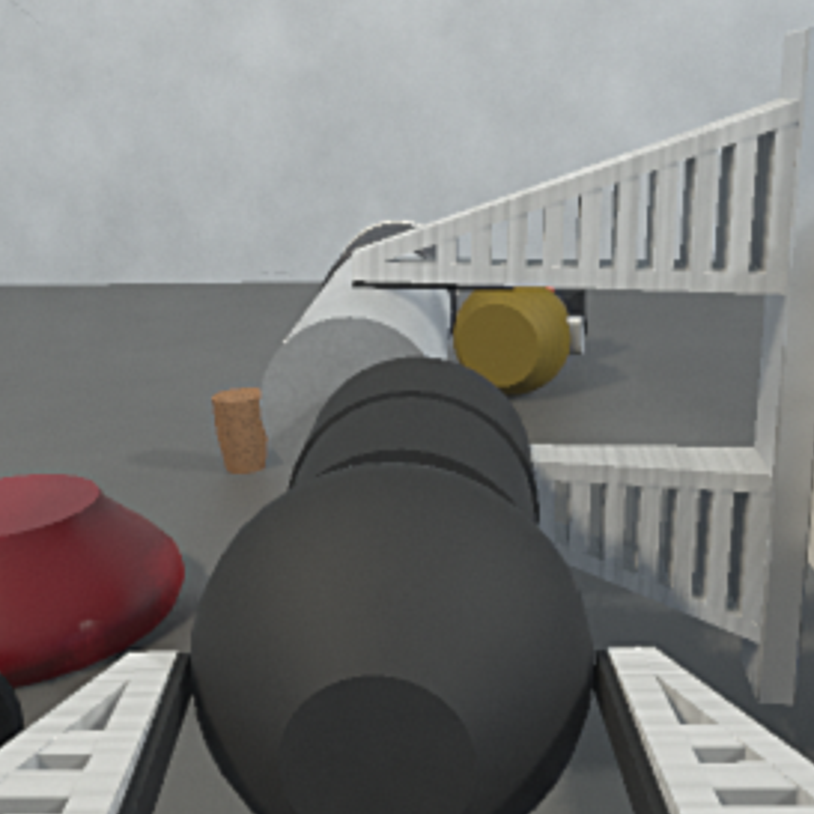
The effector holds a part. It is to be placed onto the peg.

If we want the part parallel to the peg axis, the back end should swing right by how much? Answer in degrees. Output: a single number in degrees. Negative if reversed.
0
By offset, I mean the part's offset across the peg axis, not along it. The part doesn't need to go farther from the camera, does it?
No, it doesn't.
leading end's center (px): (418, 465)
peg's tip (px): (350, 406)
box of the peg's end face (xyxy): [260, 317, 441, 491]
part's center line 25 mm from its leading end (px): (408, 540)
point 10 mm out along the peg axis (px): (341, 428)
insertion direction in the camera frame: [0.05, -0.21, 0.98]
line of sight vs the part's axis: 20°
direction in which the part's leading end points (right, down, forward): [0.05, -0.21, 0.98]
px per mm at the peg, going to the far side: 7.1
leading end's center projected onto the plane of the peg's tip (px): (418, 464)
